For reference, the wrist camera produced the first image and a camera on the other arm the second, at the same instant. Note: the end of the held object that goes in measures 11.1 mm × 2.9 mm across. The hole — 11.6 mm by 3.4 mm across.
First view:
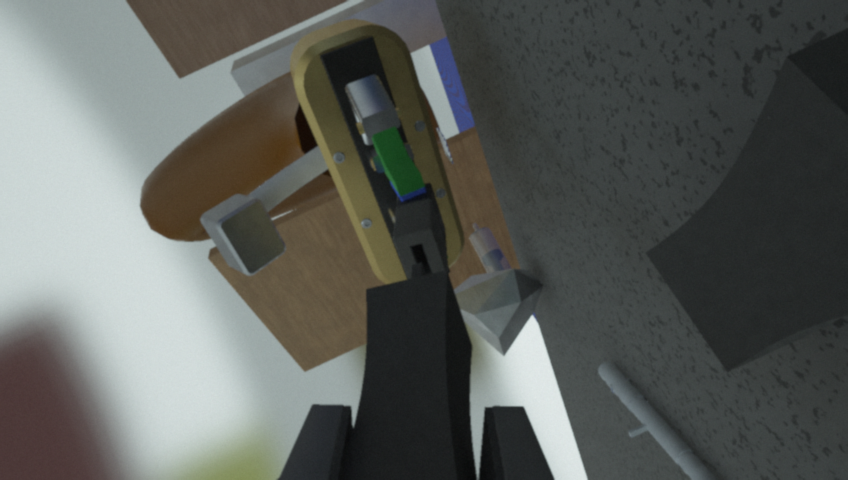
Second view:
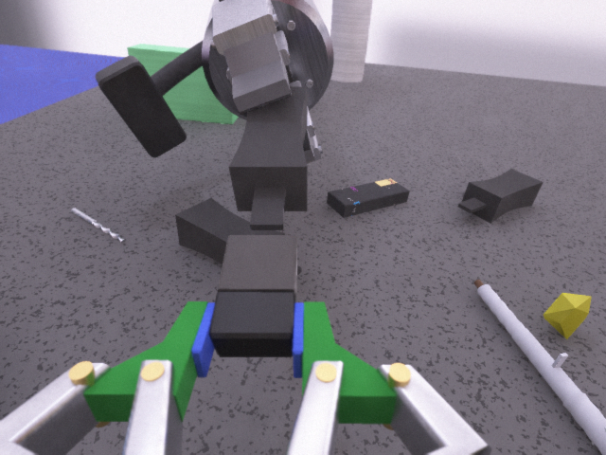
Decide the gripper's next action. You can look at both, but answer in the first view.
It's lined up and straight, so guide it straight in.
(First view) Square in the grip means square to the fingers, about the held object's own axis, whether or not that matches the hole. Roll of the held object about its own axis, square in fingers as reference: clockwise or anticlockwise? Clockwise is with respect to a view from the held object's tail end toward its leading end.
Anticlockwise
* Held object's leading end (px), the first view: x=422, y=277
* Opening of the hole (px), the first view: x=421, y=260
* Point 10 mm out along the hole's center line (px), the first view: x=421, y=279
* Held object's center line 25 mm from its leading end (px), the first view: x=421, y=334
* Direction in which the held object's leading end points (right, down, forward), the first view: [0.01, -0.53, 0.85]
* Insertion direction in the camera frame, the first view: [0.00, -0.53, 0.85]
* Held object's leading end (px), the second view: x=266, y=227
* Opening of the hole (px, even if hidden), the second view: x=264, y=247
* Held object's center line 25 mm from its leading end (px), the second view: x=271, y=179
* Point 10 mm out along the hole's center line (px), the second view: x=266, y=225
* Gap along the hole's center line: 9.0 mm
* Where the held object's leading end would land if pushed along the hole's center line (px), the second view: x=264, y=248
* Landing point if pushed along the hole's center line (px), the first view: x=422, y=260
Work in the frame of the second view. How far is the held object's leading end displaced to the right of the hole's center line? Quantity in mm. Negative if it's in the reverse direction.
0.1
